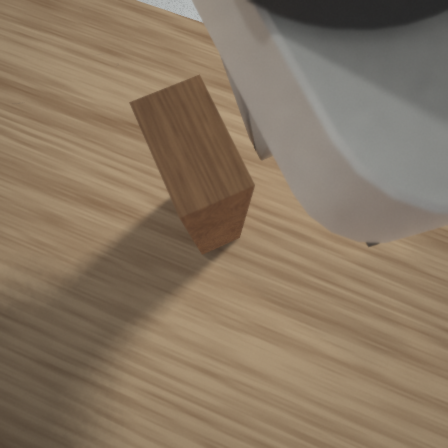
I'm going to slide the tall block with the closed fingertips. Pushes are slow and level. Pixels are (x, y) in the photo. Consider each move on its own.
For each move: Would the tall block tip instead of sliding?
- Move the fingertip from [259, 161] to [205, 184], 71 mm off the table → Yes
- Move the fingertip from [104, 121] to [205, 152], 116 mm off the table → Yes
